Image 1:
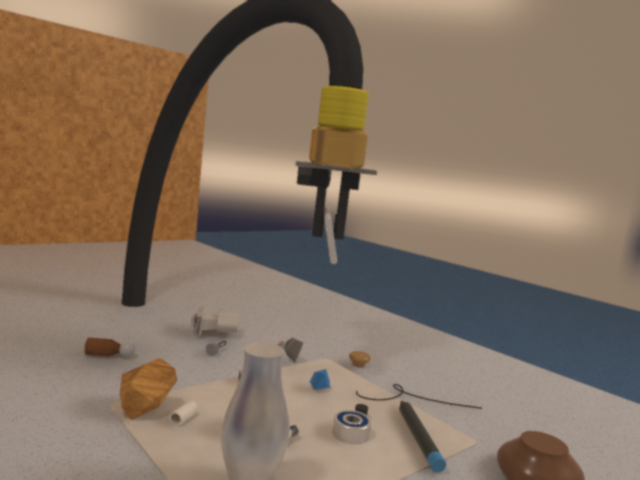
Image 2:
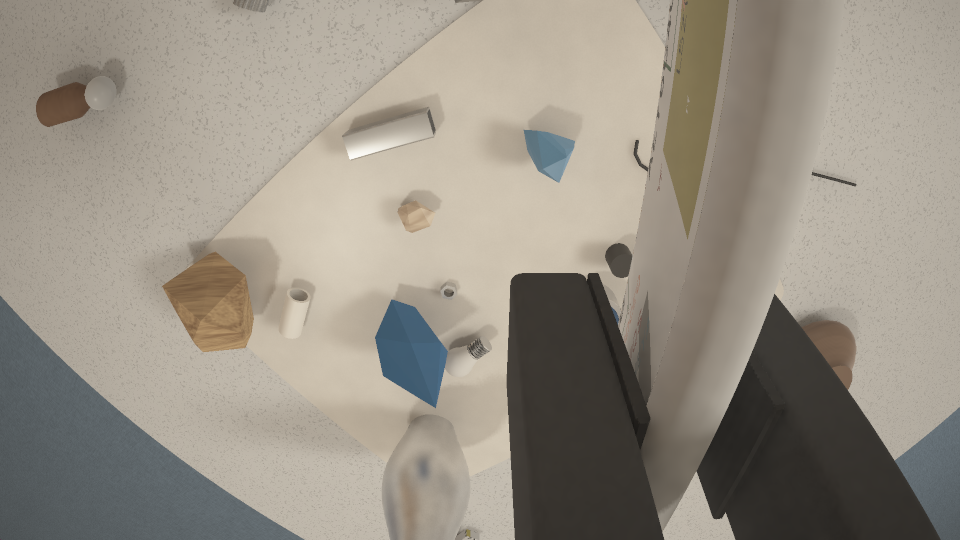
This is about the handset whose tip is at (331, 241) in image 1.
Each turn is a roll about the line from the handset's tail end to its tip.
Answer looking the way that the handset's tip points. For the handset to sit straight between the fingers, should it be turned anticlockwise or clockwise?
Anticlockwise

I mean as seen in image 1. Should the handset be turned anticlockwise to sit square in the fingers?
No
